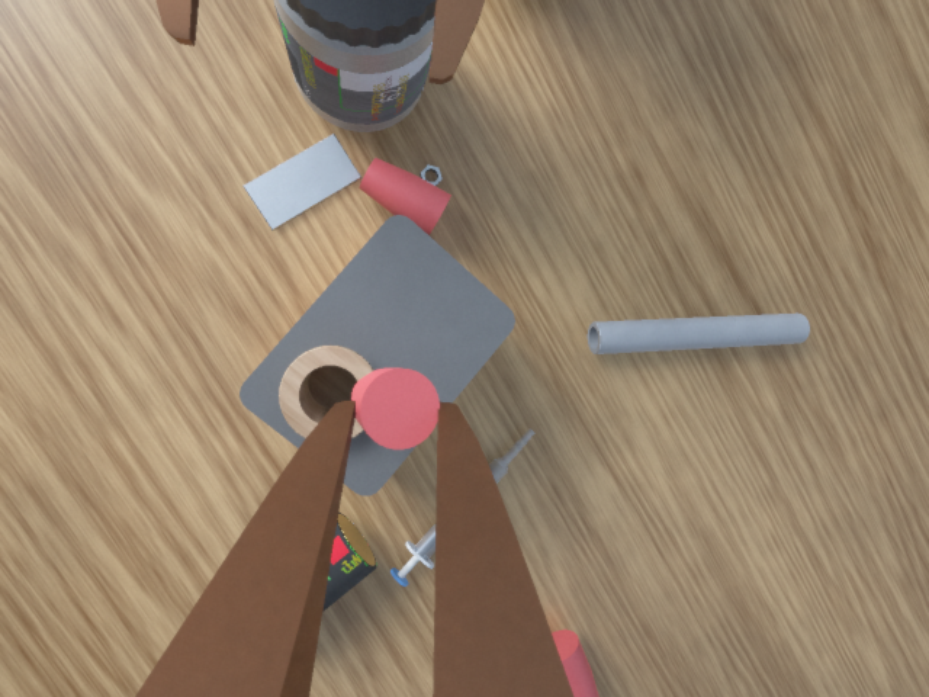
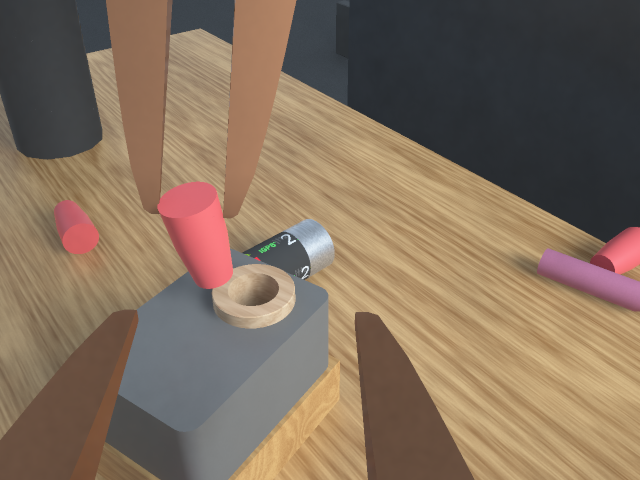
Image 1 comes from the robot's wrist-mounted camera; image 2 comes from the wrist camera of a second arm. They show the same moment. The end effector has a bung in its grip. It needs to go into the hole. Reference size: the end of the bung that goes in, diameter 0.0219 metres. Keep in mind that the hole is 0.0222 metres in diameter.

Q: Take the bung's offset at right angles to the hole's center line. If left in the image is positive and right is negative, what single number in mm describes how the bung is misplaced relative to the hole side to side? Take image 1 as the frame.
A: -16.0 mm

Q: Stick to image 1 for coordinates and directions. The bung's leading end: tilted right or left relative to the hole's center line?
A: Left

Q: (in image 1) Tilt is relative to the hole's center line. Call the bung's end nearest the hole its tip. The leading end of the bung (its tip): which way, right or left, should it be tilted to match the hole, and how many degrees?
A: Right, 9°

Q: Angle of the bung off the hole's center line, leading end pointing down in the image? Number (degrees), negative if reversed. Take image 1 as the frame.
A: 3

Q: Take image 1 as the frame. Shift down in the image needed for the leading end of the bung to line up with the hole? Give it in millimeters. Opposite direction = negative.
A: 0.2
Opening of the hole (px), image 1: (330, 395)
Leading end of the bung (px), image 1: (375, 397)
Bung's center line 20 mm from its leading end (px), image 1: (386, 402)
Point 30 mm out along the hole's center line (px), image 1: (325, 407)
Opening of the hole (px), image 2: (253, 289)
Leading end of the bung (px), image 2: (213, 275)
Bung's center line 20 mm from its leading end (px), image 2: (201, 238)
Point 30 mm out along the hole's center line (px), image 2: (248, 232)
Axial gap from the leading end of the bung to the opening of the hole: 9.5 mm
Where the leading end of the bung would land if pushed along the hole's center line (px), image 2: (216, 292)
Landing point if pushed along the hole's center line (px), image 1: (374, 393)

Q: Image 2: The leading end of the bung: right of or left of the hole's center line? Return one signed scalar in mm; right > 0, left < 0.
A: -16.0

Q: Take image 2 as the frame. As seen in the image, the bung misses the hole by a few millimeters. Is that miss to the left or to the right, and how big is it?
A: To the left, 16.0 mm
